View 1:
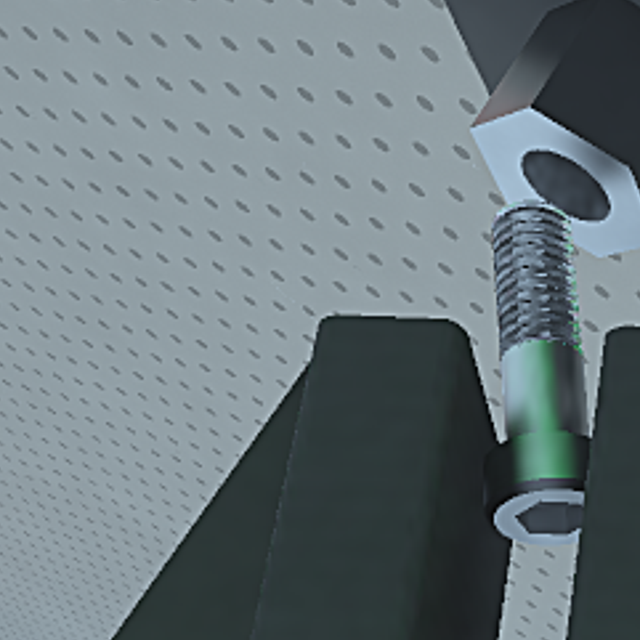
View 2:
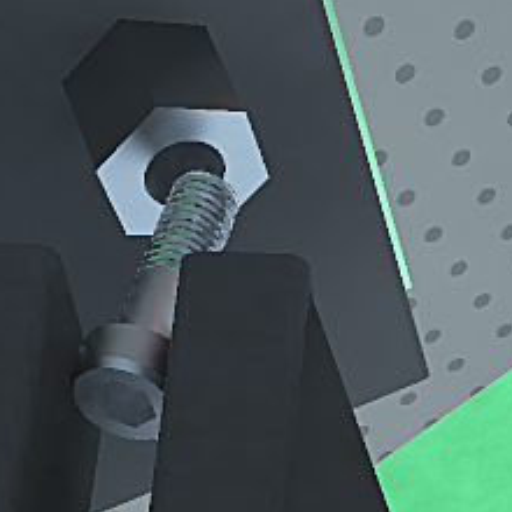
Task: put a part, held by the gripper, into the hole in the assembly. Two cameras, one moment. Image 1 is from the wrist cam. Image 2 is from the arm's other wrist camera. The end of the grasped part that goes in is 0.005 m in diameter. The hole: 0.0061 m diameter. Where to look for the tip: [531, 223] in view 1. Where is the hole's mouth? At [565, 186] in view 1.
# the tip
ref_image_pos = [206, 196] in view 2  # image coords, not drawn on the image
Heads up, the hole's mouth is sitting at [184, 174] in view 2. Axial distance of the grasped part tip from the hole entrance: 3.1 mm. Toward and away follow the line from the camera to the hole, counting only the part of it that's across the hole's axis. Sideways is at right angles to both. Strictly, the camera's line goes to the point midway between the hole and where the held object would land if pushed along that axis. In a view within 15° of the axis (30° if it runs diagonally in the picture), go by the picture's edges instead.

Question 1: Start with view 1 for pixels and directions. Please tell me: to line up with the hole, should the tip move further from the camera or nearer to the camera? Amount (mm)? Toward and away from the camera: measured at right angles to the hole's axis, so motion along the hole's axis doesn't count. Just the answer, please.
nearer, 0.7 mm
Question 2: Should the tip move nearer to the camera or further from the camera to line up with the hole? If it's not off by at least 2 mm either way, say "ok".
ok
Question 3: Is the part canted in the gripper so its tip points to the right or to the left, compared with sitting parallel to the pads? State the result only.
left
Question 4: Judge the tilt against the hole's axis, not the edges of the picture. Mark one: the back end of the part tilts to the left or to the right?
right
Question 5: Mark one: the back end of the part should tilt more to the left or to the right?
left
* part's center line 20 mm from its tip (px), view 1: [553, 513]
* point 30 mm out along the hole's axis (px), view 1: [314, 582]
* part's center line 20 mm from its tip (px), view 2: [125, 400]
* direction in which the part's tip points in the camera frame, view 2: [0.17, -0.81, 0.56]
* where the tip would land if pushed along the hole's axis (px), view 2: [194, 168]
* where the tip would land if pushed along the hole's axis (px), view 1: [555, 186]
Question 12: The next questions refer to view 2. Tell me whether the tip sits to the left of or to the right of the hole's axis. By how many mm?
right, 0.8 mm
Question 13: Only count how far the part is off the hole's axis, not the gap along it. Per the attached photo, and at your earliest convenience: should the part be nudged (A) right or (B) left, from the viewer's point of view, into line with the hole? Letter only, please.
B
